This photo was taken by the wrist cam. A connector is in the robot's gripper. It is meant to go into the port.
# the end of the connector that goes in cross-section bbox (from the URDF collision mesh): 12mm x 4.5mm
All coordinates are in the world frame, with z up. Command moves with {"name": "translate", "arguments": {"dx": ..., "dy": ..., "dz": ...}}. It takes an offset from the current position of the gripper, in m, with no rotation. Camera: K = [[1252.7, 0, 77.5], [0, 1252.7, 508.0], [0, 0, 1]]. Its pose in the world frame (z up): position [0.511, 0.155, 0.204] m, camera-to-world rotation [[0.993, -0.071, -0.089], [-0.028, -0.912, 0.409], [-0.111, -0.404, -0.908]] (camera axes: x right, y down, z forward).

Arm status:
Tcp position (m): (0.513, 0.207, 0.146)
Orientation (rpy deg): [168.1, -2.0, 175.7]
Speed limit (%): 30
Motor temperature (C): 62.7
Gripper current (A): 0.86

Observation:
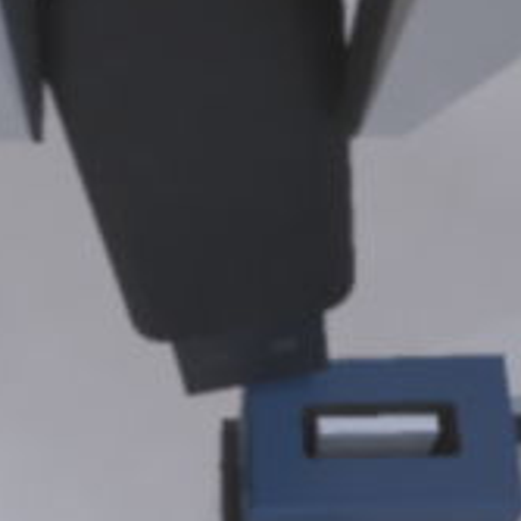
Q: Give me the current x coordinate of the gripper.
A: 0.513
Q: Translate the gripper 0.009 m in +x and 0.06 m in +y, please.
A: {"name": "translate", "arguments": {"dx": 0.009, "dy": 0.060, "dz": 0.000}}
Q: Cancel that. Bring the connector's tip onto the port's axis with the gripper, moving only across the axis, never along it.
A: {"name": "translate", "arguments": {"dx": 0.010, "dy": -0.007, "dz": 0.000}}
